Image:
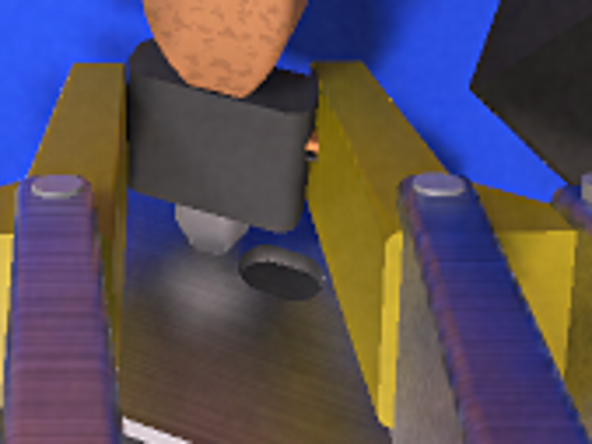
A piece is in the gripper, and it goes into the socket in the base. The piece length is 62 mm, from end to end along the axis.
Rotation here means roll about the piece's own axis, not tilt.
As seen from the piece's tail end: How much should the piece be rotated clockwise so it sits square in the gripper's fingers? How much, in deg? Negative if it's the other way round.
-21
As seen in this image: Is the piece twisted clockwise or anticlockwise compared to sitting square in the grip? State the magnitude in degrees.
Clockwise, 21 degrees
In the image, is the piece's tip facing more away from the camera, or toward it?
Away
